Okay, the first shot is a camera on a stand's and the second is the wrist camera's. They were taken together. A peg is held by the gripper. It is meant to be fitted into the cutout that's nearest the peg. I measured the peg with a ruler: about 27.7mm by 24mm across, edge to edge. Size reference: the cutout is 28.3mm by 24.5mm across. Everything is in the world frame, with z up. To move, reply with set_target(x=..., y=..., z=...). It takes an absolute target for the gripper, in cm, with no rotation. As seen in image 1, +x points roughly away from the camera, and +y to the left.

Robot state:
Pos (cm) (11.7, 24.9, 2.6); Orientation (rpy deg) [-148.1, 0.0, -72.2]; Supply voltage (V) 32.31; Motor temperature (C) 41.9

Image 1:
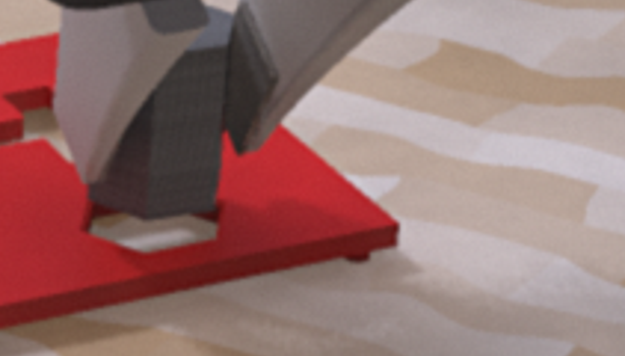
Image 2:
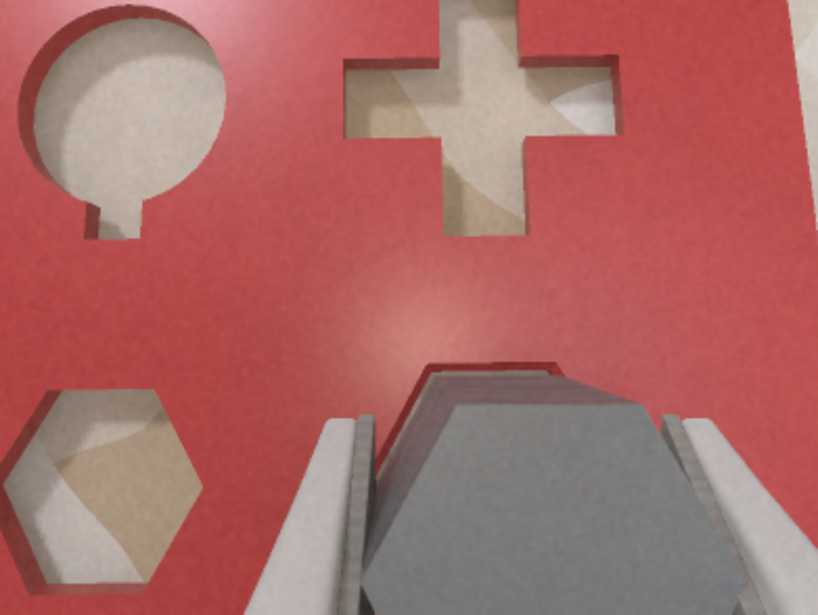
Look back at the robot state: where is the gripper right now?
(11.7, 24.9, 2.6)

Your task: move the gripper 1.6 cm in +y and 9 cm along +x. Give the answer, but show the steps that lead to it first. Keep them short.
Now at (11.7, 24.9, 2.6)
Move by (9.0, 1.6, 0.0)
x: 11.7 + 9.0 = 20.7
y: 24.9 + 1.6 = 26.5
z: 2.6 + 0.0 = 2.6
Answer: set_target(x=20.7, y=26.5, z=2.6)
